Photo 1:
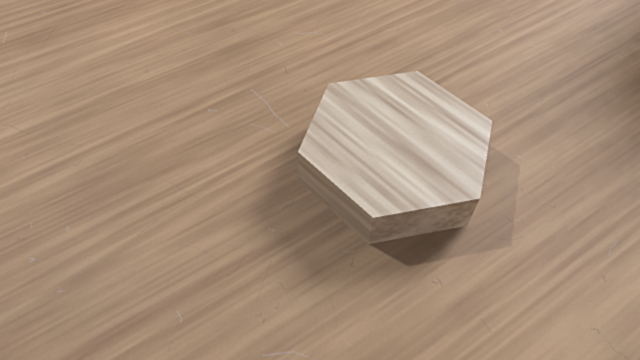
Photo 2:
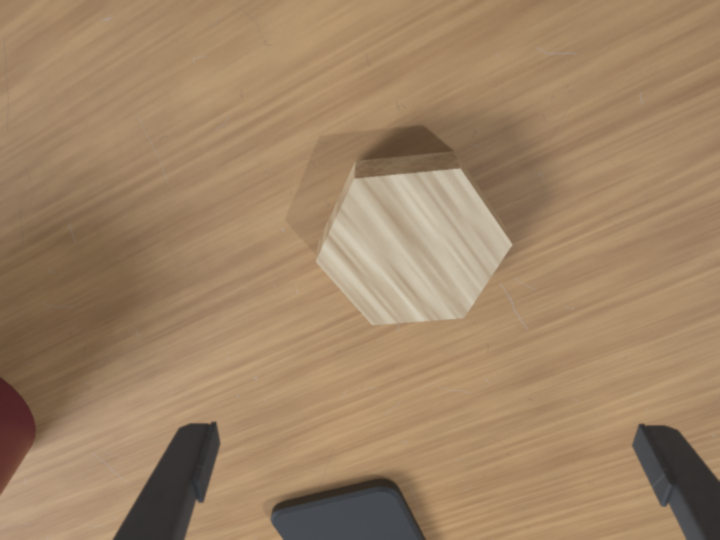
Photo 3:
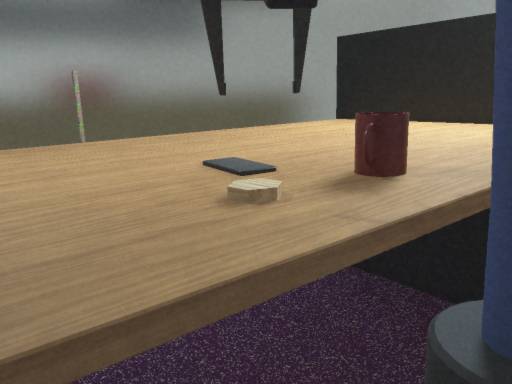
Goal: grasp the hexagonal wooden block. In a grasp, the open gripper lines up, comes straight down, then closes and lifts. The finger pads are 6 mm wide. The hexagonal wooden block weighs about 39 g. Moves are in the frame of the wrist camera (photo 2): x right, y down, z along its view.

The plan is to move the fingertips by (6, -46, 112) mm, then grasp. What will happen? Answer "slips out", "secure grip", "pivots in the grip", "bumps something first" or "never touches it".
secure grip
